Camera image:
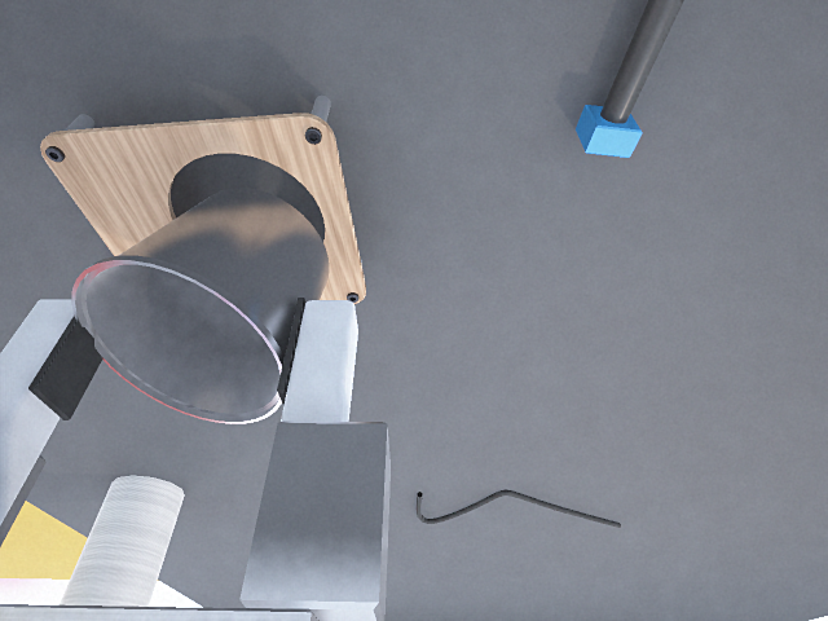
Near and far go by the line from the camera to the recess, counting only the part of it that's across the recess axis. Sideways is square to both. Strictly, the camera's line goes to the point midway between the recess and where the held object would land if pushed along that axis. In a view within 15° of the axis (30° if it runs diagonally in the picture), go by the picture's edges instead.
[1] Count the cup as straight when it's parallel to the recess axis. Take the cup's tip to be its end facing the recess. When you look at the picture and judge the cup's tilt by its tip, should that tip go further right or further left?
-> The tip should go further left.
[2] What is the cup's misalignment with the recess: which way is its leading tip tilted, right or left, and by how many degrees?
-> Right, 14 degrees
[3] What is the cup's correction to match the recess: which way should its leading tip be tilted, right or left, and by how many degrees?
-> Left, 14 degrees
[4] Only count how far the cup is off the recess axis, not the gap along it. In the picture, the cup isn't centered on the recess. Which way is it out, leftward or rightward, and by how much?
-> Rightward, 7.5 mm
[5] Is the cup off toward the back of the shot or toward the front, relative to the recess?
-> Toward the back
